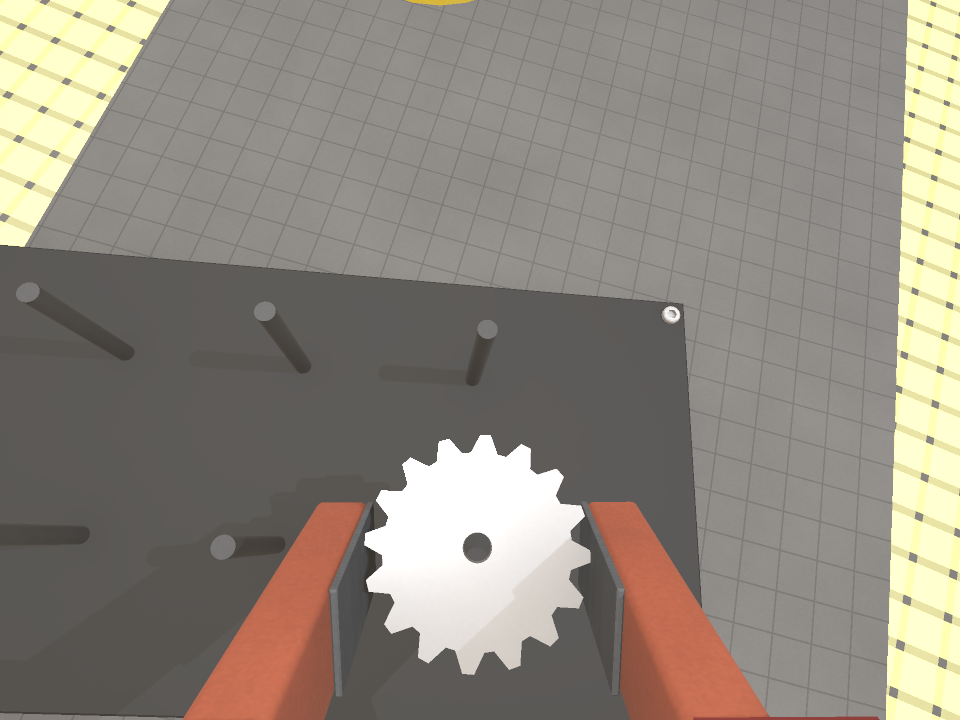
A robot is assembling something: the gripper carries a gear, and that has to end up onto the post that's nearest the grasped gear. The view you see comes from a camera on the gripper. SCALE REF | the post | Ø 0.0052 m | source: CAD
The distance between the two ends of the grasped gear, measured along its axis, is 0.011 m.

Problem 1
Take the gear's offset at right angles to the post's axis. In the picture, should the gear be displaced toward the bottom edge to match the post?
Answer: Yes
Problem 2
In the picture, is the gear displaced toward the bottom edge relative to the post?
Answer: No
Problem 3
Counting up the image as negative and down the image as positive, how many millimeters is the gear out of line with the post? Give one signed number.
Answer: -3 mm
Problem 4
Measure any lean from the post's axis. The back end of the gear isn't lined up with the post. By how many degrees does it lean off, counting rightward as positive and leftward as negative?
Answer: -5°
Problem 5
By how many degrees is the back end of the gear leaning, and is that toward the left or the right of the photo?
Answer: 5°, toward the left.
